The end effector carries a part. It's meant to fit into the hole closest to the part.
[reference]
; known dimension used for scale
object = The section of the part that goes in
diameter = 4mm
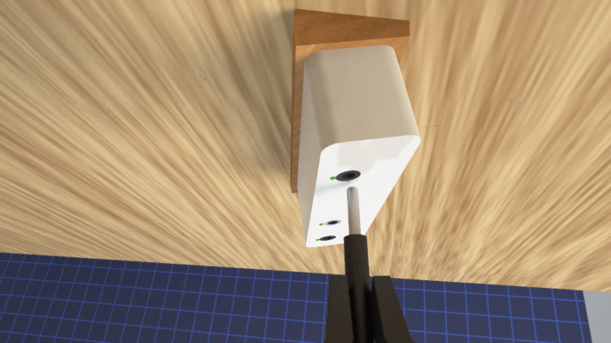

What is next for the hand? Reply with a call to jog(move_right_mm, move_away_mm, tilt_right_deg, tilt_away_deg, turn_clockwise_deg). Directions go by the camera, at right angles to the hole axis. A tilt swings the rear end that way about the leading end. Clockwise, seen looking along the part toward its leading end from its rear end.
jog(-0.5, -6.2, 8, 5, 0)
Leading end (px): [352, 188]
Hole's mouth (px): [348, 175]
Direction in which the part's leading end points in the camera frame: [0.00, -0.89, 0.47]
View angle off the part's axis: 65 degrees
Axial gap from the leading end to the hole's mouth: 2.2 mm
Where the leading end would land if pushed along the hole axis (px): [351, 182]
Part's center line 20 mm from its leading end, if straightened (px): [363, 244]
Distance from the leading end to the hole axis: 6.3 mm
